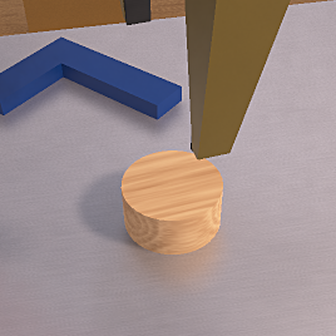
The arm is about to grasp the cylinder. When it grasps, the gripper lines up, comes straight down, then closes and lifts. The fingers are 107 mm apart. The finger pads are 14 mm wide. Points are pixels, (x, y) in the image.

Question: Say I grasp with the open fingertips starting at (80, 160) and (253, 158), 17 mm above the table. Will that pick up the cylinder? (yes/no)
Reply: no
